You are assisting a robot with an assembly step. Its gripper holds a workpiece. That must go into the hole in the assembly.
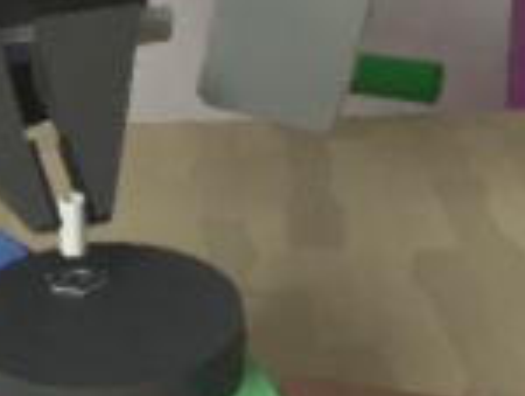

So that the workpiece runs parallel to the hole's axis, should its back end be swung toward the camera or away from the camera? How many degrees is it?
Hard to tell from this view: probably between 1.0° toward and 29.0° away. I'd look again from closer, or from another side.
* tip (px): [74, 249]
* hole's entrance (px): [77, 276]
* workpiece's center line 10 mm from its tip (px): [72, 214]
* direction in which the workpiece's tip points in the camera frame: [0.07, 0.90, 0.43]
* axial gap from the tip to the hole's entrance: 7.5 mm
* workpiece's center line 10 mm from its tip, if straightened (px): [71, 212]
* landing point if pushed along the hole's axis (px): [76, 276]
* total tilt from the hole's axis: 6.3°
